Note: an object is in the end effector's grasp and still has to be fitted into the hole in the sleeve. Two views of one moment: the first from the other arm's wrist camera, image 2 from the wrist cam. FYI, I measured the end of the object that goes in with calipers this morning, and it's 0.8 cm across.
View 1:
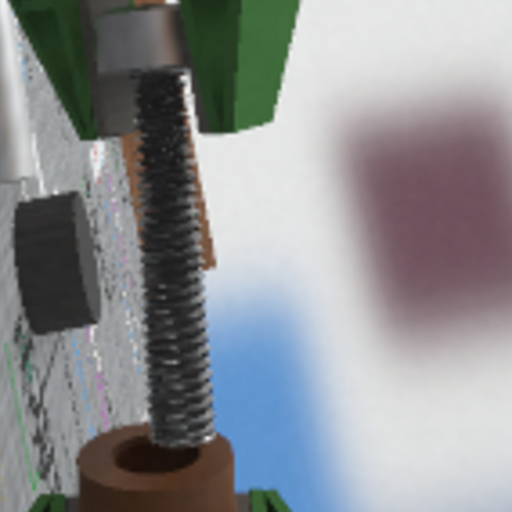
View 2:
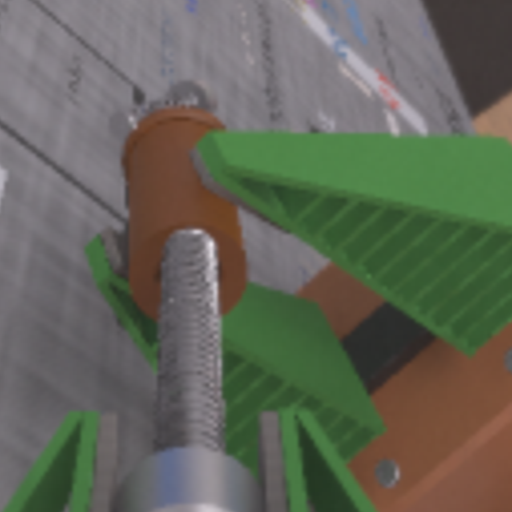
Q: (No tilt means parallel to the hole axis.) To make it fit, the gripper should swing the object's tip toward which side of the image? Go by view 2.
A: Left
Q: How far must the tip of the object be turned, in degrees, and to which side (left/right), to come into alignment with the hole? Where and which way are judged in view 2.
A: 3.2 degrees, left
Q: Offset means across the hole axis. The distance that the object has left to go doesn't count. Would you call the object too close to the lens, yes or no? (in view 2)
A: Yes
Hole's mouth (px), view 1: [155, 453]
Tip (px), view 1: [182, 437]
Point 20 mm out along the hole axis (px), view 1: [150, 270]
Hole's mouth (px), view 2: [188, 276]
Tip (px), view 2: [189, 250]
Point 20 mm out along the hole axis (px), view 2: [197, 377]
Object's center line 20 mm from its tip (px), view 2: [189, 348]
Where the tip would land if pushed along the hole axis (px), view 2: [189, 249]
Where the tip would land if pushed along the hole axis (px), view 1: [182, 440]
